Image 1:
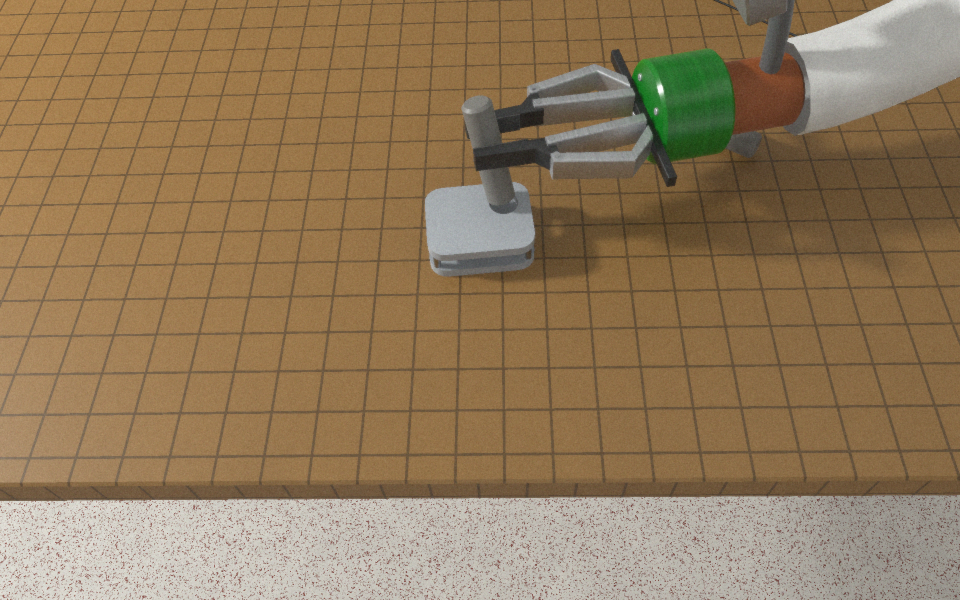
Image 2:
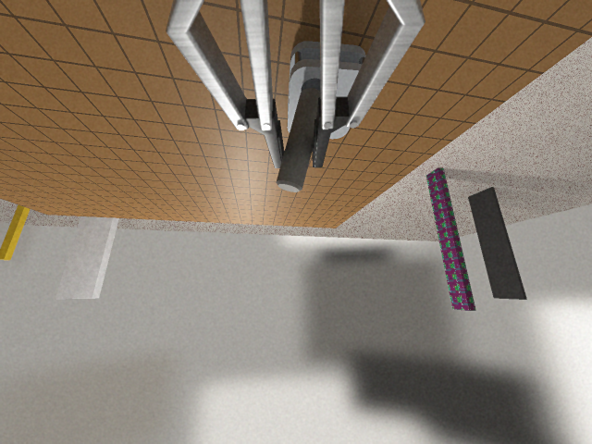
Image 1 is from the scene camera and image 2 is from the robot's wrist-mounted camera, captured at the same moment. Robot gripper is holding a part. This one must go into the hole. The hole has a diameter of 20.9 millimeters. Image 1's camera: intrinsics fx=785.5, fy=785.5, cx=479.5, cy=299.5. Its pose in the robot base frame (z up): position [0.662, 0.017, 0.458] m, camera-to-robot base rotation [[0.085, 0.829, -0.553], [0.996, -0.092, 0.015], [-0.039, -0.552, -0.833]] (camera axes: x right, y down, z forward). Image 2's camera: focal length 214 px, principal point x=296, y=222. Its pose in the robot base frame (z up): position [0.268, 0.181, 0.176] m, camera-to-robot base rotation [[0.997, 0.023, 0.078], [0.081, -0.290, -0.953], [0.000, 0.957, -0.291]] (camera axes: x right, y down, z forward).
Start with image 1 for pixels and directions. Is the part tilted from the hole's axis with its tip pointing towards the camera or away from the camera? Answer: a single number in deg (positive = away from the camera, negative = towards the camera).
-13
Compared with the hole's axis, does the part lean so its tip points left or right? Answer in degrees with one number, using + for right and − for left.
11
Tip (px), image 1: x=501, y=198
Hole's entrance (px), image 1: x=503, y=202
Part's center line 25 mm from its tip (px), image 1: x=493, y=169
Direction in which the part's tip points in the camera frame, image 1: [0.23, 0.70, 0.67]
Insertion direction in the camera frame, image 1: [0.04, 0.55, 0.83]
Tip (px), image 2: x=313, y=95
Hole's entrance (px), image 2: x=313, y=90
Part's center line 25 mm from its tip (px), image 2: x=305, y=124
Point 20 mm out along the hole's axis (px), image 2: x=314, y=110
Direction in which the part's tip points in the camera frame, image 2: [0.24, -0.96, 0.13]
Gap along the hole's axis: 0.0042 m
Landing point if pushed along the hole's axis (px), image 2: x=312, y=91
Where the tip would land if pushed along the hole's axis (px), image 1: x=501, y=202
